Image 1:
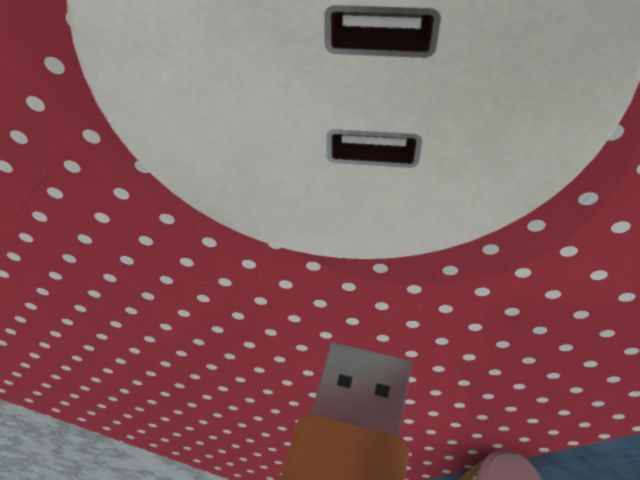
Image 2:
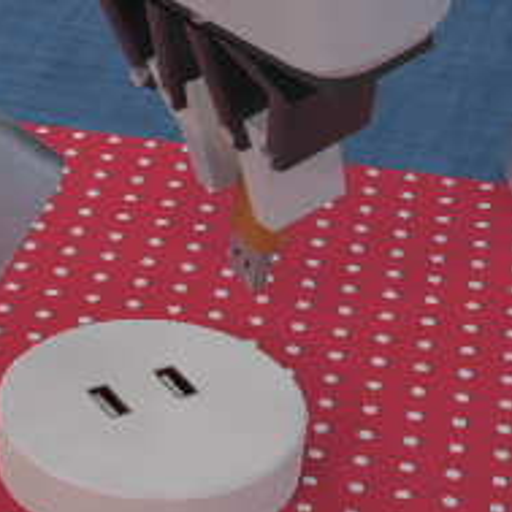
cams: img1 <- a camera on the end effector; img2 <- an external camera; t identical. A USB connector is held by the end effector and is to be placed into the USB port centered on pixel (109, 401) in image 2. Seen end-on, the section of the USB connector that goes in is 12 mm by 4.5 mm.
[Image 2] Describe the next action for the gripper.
Swing the USB connector's back end 4° left and 7° farther from the camera, pivoting on its tip. Shift the USB connector 30.7 mm left and 22.5 mm closer to the camera. Then guide it straight in.
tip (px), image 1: (370, 357)
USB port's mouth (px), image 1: (380, 32)
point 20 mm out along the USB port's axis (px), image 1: (371, 135)
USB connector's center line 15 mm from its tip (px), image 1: (347, 457)
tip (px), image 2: (246, 274)
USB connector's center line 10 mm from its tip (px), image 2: (253, 241)
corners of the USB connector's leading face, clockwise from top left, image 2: (226, 262), (242, 258), (266, 287), (250, 291)
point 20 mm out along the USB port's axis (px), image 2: (113, 331)
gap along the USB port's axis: 24.5 mm
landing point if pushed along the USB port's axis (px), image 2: (237, 359)
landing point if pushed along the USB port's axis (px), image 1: (378, 232)
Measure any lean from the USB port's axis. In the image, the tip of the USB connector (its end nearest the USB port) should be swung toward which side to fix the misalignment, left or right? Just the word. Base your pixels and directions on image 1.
left
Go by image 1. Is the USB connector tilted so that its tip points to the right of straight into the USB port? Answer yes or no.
yes
